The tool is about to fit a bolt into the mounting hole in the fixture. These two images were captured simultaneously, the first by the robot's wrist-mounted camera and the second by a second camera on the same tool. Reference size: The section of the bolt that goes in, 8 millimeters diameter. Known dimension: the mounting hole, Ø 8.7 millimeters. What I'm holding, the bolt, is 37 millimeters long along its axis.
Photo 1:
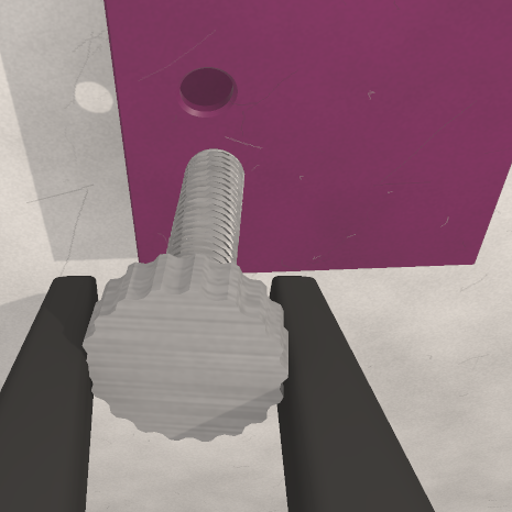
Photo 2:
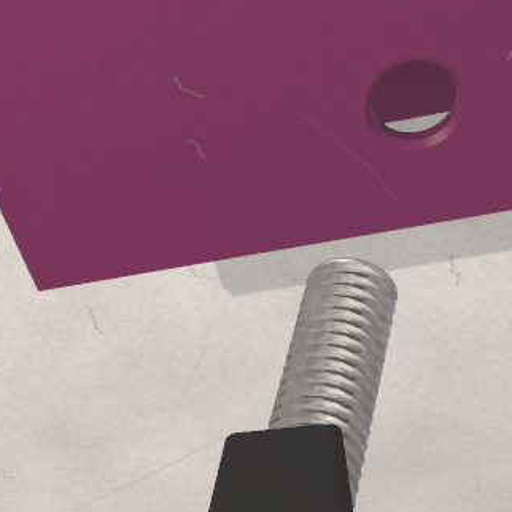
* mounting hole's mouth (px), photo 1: [206, 93]
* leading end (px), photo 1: [214, 174]
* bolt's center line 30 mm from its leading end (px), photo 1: [191, 321]
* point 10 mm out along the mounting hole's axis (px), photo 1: [208, 133]
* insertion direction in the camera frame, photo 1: [0.00, -0.75, 0.66]
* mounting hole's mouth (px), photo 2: [415, 105]
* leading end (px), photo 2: [352, 288]
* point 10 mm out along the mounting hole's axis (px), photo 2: [423, 161]
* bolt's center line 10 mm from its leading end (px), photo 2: [330, 380]
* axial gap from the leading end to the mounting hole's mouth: 2.7 cm
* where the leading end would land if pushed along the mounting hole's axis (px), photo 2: [341, 116]
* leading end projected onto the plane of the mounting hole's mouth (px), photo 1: [207, 54]
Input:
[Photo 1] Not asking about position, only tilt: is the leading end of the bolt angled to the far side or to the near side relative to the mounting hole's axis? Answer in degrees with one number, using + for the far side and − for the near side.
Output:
14
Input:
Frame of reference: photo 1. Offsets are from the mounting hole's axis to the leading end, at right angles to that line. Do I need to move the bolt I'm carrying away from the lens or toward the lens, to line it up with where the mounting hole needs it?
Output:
I need to move it away from the lens.
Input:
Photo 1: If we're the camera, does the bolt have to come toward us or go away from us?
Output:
away from us
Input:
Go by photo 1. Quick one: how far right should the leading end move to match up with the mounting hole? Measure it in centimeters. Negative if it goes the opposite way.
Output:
0.0
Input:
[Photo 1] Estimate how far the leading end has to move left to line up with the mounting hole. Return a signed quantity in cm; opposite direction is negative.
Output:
0.0
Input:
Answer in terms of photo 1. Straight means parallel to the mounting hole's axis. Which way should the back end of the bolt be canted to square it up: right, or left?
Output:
It should be canted right.
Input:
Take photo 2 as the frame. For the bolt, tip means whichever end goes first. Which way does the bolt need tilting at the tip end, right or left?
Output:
Left
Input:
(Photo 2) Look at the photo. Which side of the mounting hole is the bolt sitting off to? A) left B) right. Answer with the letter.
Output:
A
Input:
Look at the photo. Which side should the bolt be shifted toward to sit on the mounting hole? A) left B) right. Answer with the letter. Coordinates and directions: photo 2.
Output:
B
